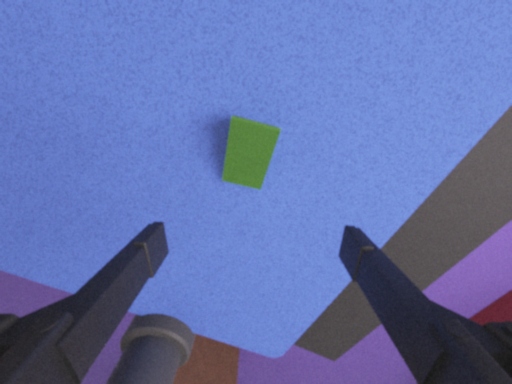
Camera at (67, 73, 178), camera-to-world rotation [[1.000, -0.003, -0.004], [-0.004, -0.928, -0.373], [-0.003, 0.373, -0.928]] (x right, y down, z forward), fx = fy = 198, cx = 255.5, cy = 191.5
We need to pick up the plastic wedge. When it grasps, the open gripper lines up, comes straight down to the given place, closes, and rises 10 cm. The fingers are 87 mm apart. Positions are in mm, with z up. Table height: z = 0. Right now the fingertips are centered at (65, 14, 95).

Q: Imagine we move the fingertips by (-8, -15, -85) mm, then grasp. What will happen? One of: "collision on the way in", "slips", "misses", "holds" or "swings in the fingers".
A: misses

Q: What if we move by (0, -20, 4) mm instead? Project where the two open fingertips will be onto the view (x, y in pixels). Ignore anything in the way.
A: (170, 274) and (337, 277)

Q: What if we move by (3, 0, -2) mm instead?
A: (174, 234) and (345, 238)

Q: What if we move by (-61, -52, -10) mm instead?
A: (92, 296) and (227, 298)

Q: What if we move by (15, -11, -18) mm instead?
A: (207, 235) and (352, 237)
